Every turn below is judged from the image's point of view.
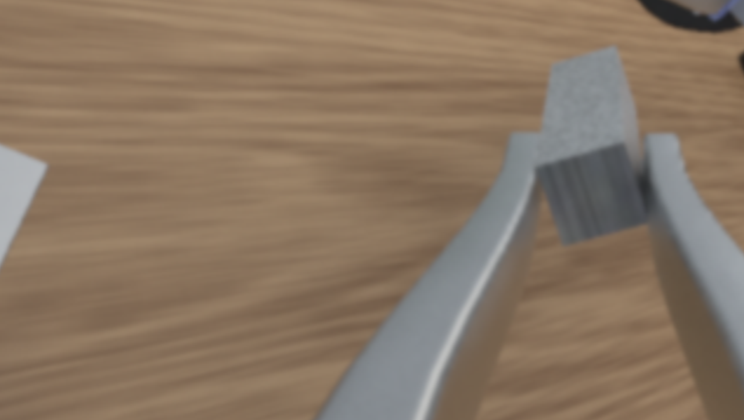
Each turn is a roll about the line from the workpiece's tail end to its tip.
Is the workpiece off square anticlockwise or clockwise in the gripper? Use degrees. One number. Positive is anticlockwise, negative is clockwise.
17
